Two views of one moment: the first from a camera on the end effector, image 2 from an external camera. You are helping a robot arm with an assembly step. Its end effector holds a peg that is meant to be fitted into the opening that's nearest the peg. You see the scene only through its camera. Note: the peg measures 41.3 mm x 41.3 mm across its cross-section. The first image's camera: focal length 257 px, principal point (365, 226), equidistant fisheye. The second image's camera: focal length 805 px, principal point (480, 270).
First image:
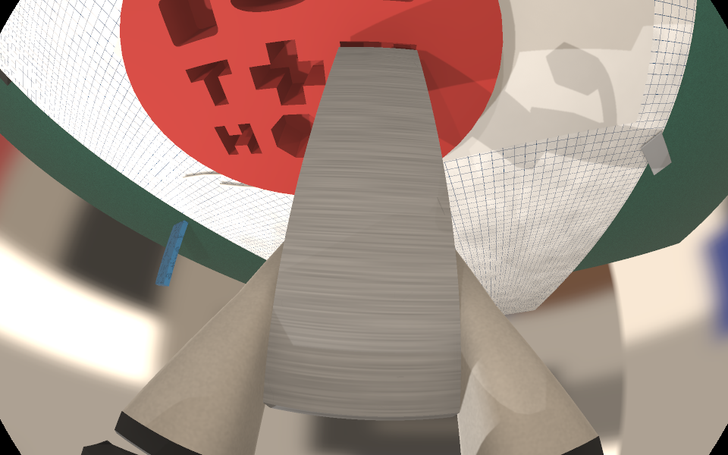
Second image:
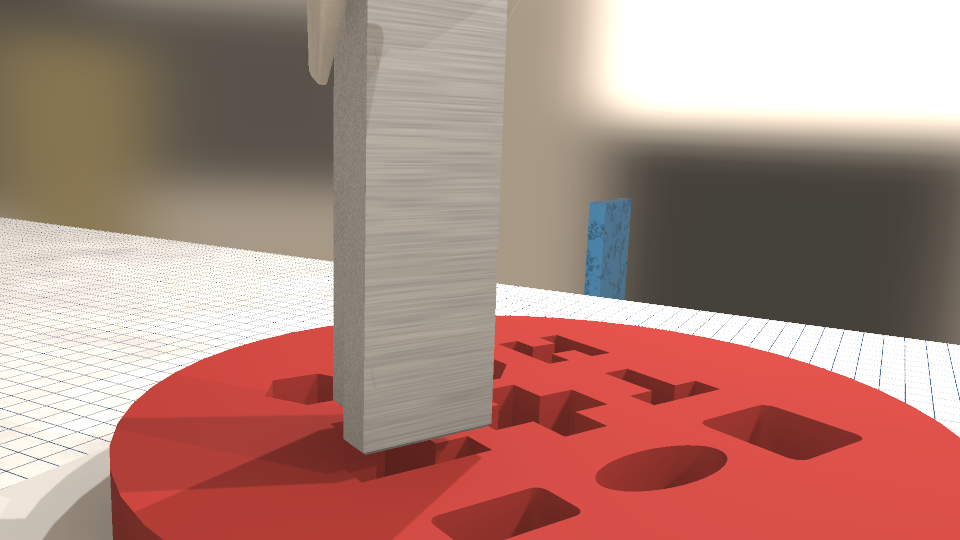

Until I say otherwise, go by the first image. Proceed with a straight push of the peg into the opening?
Yes. It's lined up and straight, so slide it straight in.
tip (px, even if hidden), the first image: (376, 78)
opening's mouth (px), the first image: (377, 73)
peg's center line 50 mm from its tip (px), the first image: (374, 132)
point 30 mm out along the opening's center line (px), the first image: (375, 99)
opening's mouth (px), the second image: (392, 440)
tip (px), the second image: (393, 418)
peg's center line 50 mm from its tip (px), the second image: (395, 250)
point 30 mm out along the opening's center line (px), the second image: (394, 341)
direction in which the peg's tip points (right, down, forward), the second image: [-0.03, 0.98, 0.17]
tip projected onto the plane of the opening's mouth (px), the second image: (392, 440)
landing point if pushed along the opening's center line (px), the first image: (377, 72)

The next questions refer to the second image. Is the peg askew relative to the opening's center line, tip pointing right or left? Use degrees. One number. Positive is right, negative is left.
0.3

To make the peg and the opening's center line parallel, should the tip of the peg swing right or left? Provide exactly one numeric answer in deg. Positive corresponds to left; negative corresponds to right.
0.3
